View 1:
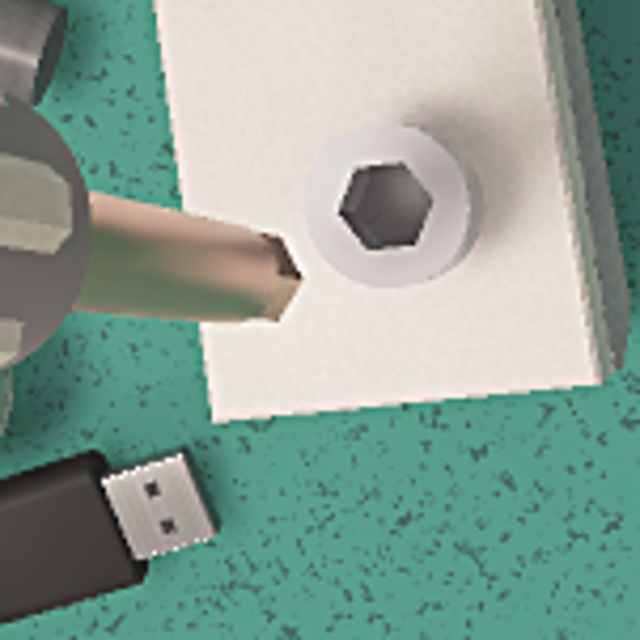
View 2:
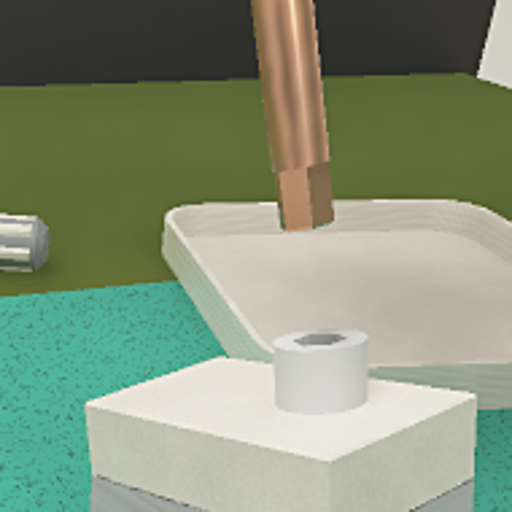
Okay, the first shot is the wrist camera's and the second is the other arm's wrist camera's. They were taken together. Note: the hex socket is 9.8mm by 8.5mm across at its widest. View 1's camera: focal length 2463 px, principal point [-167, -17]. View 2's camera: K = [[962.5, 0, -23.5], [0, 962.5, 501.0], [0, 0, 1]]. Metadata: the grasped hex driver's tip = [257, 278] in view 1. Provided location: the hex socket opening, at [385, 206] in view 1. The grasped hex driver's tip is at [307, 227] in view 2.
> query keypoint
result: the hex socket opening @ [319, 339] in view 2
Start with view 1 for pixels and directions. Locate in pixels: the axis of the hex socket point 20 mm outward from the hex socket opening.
[351, 208]
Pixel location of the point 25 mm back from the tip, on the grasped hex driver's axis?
[181, 266]
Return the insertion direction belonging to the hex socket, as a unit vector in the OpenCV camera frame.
[0.37, 0.07, 0.93]
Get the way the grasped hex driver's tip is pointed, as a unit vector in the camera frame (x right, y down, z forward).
[0.41, 0.15, 0.90]
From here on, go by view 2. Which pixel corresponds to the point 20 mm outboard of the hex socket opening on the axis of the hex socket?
[317, 230]
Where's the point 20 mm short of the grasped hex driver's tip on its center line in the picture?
[293, 103]
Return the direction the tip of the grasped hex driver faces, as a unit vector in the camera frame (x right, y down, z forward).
[0.22, 0.92, 0.31]
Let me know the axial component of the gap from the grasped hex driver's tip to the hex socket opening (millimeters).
22.1
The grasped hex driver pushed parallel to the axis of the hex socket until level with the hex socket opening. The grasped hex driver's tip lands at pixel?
[310, 354]
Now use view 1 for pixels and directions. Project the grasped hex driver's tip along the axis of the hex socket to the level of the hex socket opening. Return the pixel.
[302, 270]
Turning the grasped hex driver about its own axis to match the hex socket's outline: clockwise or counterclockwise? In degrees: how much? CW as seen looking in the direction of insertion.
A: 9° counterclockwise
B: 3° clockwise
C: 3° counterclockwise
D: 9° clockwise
A
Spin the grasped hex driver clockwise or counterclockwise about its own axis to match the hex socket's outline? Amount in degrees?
9° counterclockwise
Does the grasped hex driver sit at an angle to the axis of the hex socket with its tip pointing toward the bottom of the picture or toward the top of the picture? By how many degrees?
4° down
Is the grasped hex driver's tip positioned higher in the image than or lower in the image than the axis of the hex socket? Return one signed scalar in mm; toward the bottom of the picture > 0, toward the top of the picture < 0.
6.6
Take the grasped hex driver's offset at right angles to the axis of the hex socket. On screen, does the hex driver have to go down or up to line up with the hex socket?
Up
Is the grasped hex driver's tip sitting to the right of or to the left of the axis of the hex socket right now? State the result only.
Left
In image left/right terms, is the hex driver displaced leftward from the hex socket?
Yes
